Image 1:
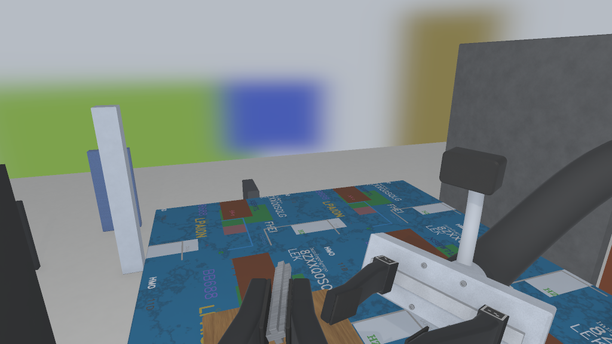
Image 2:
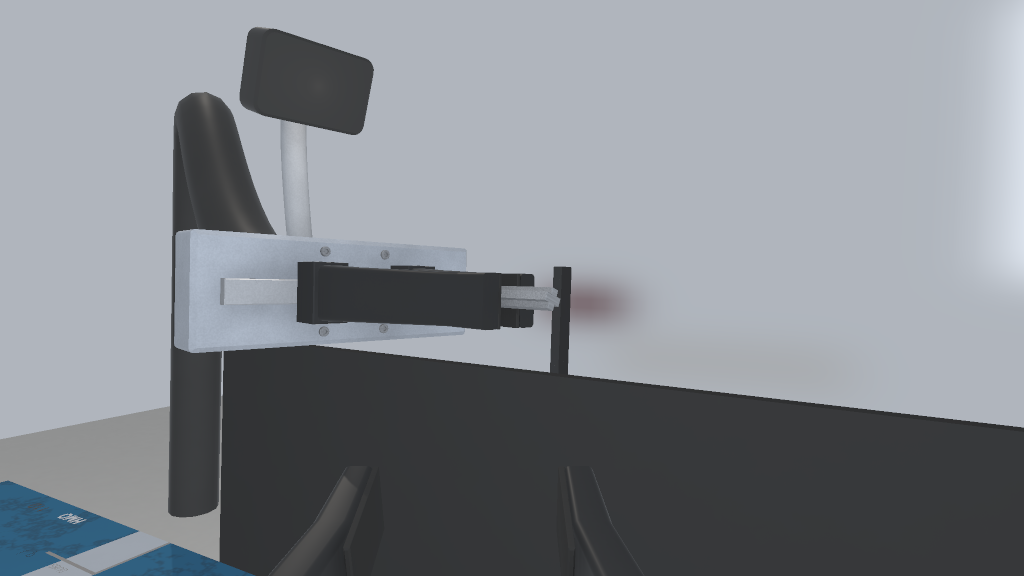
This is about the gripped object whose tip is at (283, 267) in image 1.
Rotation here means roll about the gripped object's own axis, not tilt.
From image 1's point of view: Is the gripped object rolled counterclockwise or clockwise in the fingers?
counterclockwise
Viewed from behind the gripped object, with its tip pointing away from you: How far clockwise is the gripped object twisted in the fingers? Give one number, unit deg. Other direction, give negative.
-20
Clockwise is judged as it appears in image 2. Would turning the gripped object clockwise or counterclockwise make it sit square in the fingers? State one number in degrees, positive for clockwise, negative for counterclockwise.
-20
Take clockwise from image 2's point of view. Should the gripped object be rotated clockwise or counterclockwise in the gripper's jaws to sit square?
counterclockwise
